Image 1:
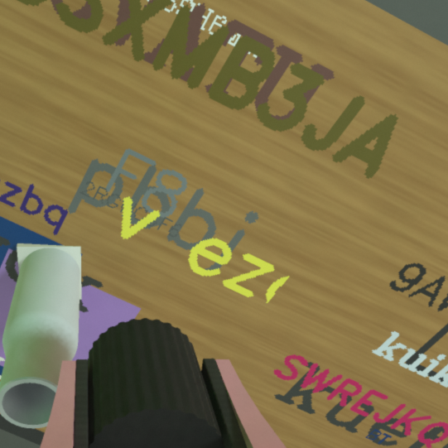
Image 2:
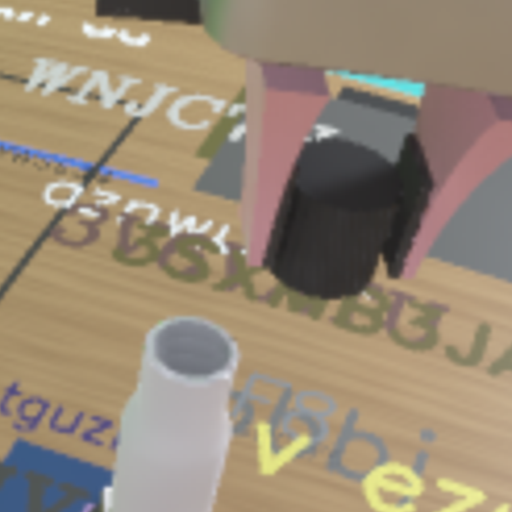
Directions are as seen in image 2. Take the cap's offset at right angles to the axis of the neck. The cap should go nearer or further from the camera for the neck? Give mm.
Nearer, 27 mm.
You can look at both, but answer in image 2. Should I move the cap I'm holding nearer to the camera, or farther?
I should move it nearer.
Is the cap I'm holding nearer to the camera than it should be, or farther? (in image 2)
It's farther than it should be.
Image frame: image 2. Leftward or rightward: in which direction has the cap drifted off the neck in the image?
Rightward
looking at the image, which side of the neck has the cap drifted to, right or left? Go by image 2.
right
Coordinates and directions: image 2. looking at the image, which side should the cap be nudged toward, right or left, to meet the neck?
left
